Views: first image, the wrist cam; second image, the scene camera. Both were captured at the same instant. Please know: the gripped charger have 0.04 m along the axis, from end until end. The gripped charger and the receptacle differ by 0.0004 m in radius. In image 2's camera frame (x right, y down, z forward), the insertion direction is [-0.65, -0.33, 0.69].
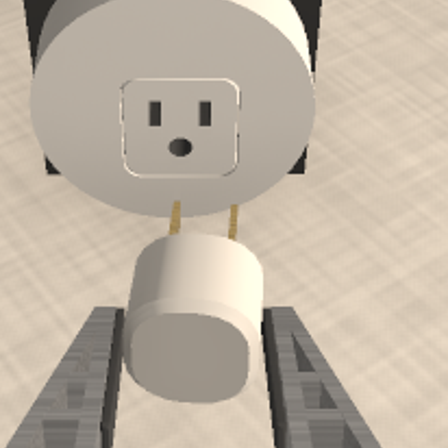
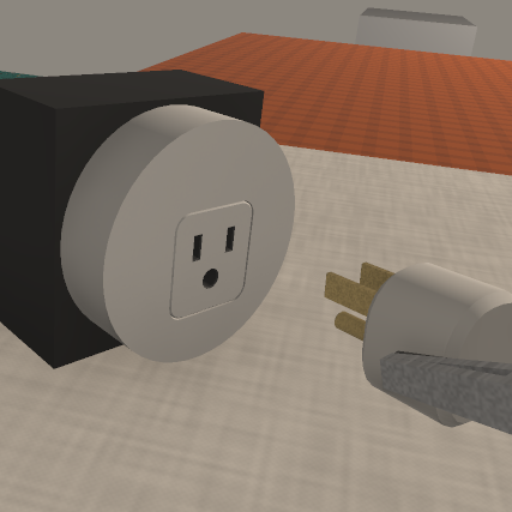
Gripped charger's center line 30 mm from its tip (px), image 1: (194, 324)
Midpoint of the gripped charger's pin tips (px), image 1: (205, 230)
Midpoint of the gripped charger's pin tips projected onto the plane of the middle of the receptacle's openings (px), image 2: (229, 243)
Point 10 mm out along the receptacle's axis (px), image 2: (236, 272)
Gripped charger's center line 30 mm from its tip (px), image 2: (446, 345)

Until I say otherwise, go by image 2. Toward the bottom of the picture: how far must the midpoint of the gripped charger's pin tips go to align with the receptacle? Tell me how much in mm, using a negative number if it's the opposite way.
6.5

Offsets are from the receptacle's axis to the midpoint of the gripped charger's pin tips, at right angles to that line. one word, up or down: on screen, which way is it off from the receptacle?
up
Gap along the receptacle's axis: 40.6 mm
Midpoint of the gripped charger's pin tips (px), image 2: (342, 297)
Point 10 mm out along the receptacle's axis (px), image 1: (179, 155)

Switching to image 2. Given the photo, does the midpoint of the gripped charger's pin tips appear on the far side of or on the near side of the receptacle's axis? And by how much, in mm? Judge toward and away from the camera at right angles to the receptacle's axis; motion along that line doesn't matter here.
Far side, 3.3 mm
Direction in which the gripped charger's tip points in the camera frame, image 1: [0.09, -0.66, 0.75]

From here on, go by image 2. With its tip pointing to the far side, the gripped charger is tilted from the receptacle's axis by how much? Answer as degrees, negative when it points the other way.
6
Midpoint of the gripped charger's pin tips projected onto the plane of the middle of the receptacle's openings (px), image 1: (204, 117)
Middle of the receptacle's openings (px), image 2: (212, 260)
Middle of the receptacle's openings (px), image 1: (180, 129)
